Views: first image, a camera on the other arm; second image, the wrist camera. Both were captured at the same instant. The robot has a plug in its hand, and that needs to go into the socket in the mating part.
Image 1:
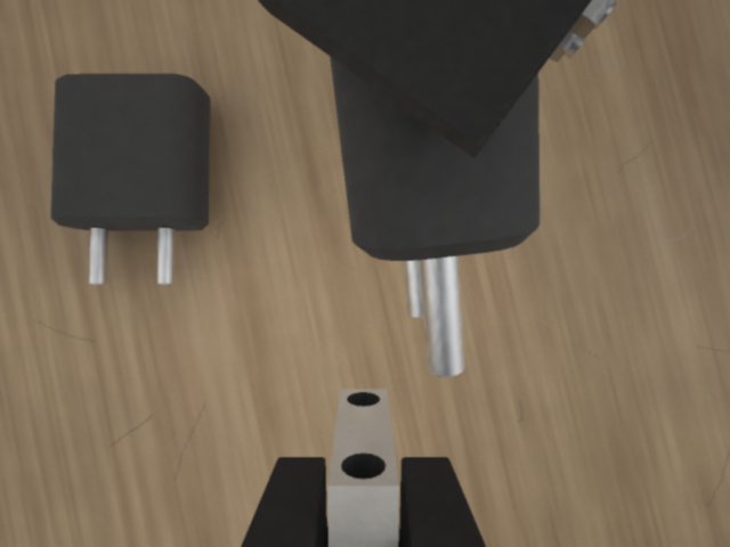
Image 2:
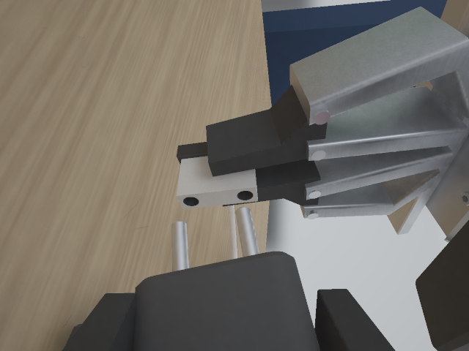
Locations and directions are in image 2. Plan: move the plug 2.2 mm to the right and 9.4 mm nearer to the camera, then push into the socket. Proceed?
Not yet. That move goes the wrong way. Tilt the plug's rear end 8° to the left and 5° nearer to the camera, pivoting on its tip. Move the plug 2.2 mm to the right and 9.4 mm further from the camera. Then guide it straight in.
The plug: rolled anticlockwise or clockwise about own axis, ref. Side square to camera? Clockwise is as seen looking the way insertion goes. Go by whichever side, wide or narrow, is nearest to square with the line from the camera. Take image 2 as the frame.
anticlockwise
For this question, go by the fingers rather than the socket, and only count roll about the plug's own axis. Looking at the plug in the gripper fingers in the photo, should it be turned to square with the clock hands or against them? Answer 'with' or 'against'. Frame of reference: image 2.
with
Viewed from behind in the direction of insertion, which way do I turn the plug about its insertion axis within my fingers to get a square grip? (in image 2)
Clockwise
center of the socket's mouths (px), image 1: (363, 427)
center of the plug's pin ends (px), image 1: (432, 339)
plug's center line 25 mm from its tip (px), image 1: (418, 156)
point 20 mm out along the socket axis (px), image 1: (363, 291)
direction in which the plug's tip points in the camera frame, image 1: [0.11, 0.96, 0.25]
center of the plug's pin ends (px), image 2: (210, 216)
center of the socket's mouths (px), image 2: (217, 198)
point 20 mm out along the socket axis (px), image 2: (216, 252)
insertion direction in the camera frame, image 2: [-0.02, -0.75, 0.66]
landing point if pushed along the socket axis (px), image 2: (211, 181)
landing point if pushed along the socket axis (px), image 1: (430, 427)
